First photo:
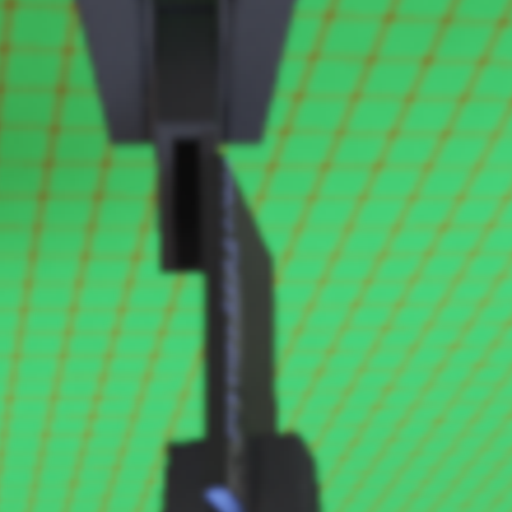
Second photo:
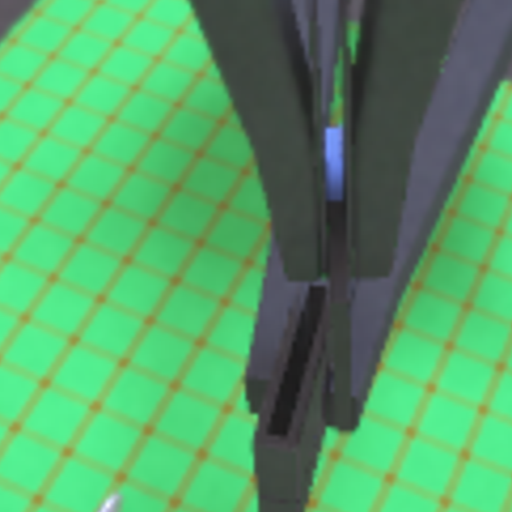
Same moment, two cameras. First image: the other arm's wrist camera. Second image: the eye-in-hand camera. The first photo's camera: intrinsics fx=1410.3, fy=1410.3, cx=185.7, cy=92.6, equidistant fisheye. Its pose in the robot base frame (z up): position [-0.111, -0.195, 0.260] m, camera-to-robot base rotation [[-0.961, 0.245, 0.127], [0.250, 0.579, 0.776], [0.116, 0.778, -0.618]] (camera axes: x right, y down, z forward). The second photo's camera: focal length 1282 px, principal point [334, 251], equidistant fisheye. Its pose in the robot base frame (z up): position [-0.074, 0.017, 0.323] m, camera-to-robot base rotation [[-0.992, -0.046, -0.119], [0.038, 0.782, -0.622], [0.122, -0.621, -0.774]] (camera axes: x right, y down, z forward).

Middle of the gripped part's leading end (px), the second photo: [341, 350]
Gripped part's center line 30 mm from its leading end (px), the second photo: [336, 220]
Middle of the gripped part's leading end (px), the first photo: [241, 210]

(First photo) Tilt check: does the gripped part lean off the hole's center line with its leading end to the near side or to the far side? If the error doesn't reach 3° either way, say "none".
Near side

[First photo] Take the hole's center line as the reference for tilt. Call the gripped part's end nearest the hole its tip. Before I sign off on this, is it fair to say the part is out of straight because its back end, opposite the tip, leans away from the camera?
Yes
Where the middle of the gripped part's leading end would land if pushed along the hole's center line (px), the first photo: [241, 200]
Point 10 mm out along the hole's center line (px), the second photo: [297, 313]
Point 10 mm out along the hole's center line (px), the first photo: [186, 295]
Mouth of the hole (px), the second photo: [298, 357]
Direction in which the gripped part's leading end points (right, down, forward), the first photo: [0.01, -0.85, 0.52]

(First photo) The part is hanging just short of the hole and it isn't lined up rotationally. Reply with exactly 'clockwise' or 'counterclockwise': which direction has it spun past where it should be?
counterclockwise

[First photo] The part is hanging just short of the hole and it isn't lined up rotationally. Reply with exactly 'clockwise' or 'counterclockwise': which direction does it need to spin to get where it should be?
clockwise
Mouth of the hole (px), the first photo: [186, 208]
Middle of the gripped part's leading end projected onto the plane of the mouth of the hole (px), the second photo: [341, 356]
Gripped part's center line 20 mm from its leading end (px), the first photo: [244, 401]
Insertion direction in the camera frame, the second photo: [0.00, 0.63, 0.78]

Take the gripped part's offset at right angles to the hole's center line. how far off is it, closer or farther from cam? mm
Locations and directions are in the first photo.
closer, 1.4 mm

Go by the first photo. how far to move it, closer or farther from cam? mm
farther, 1.4 mm
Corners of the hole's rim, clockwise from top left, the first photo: [171, 137], [200, 137], [198, 269], [173, 269]
